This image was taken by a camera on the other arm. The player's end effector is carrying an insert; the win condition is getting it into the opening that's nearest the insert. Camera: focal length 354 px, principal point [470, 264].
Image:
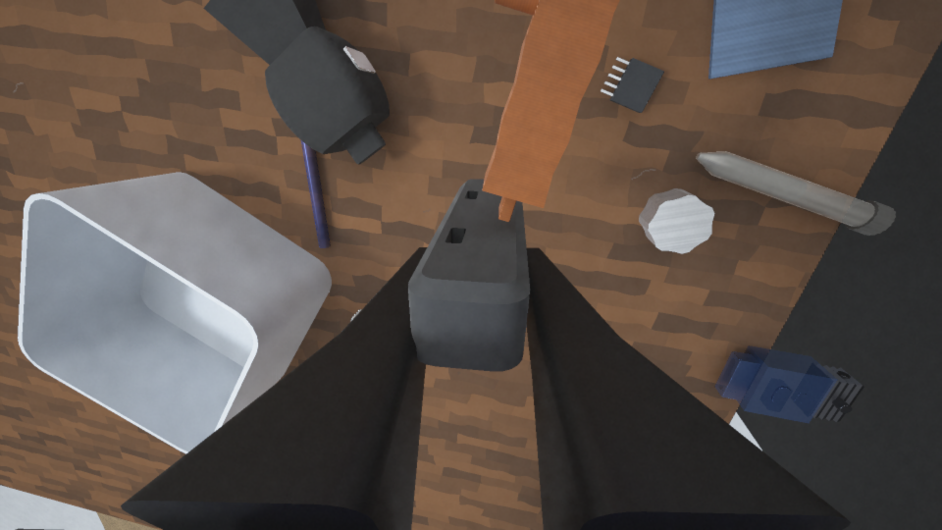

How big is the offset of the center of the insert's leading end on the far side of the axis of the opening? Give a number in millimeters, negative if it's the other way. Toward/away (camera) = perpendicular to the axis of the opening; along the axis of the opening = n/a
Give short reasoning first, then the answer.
Leading end at [503, 214], opening at [456, 235]
Gap along the axis ≈ 3.7 mm
Pushed straight in, it lands at [502, 231]
Its miss has a component of 5.4 px away from the camera
Scale that way ≈ 1.71 px/mm
Offset = 5.4 / 1.71 = 3.2 mm
=> 3.2
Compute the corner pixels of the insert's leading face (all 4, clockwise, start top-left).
[498, 207], [508, 210], [509, 222], [498, 219]
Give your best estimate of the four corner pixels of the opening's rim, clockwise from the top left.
[451, 227], [466, 228], [461, 243], [444, 242]
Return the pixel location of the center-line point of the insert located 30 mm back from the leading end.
[556, 55]
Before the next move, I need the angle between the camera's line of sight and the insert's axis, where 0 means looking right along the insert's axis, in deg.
72°
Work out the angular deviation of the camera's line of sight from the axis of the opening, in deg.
69°
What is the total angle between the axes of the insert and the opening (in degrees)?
14°
